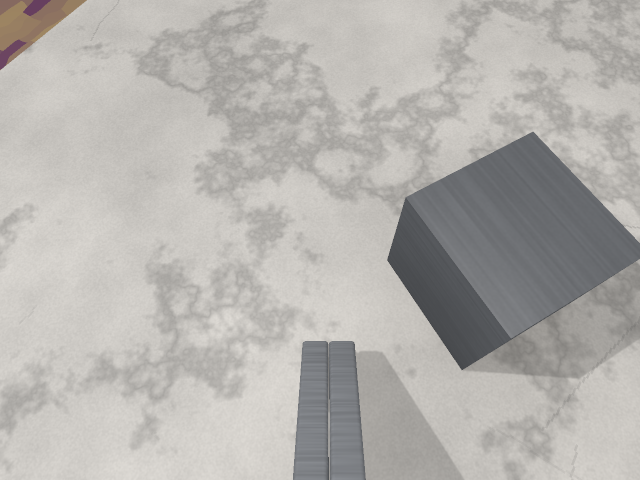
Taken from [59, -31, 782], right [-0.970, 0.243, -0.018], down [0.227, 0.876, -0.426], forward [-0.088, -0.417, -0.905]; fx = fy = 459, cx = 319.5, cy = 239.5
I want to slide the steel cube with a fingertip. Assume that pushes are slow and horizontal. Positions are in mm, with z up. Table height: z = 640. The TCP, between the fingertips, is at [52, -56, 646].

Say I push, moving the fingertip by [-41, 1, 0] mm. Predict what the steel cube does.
It slides, and turns counterclockwise by about 20° (seen from above).
